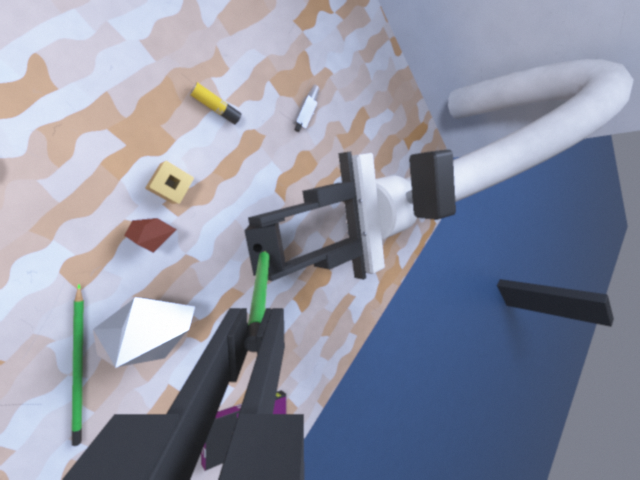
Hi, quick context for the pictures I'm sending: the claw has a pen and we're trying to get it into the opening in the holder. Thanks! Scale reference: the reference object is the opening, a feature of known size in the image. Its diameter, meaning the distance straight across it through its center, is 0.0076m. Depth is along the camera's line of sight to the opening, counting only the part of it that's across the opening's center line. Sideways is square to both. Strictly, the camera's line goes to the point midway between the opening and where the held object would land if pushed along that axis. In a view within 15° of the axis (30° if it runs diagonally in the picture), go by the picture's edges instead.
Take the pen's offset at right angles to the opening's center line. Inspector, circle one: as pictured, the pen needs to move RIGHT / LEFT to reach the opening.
Left

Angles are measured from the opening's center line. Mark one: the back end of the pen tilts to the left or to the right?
right
